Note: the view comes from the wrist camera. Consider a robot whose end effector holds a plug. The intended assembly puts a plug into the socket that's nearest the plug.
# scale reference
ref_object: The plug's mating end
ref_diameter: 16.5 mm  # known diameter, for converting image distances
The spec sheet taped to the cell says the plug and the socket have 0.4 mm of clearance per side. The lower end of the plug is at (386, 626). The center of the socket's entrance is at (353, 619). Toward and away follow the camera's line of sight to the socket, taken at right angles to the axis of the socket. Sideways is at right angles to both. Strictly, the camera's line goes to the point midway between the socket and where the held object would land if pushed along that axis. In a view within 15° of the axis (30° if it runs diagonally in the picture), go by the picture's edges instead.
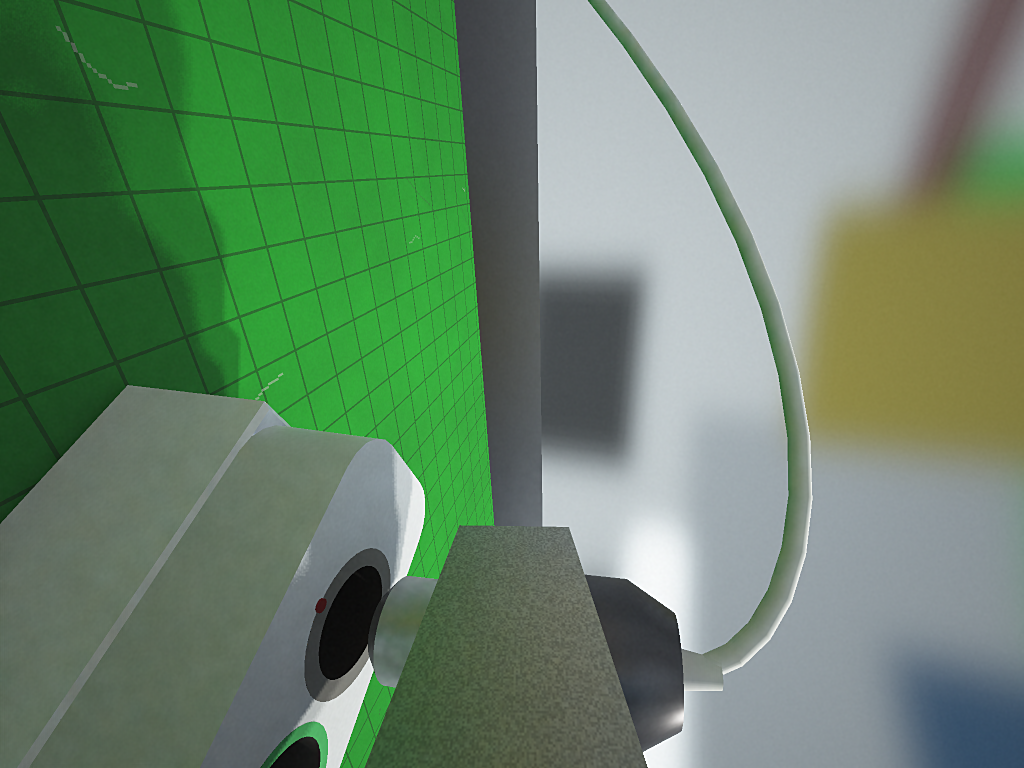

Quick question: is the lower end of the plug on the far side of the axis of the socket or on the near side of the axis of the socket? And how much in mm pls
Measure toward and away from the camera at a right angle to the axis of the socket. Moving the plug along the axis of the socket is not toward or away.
3.6 mm to the far side
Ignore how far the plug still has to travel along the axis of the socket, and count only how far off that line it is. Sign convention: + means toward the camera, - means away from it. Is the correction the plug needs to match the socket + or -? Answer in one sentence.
The correction is +.
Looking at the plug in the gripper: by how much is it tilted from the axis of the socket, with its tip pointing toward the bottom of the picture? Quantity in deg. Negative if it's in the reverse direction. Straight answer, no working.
+5
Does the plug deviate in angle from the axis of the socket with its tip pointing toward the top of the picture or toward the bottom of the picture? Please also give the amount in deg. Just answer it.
5° down
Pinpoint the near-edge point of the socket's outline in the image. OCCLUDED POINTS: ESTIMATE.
(327, 613)
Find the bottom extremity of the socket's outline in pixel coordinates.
(331, 679)
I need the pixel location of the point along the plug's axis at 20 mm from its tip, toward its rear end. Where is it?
(497, 642)
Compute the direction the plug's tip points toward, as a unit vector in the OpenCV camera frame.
[-0.97, -0.01, 0.23]
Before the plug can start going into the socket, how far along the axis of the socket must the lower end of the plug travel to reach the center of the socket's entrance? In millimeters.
4.4 mm
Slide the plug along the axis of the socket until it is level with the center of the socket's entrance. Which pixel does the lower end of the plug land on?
(363, 620)
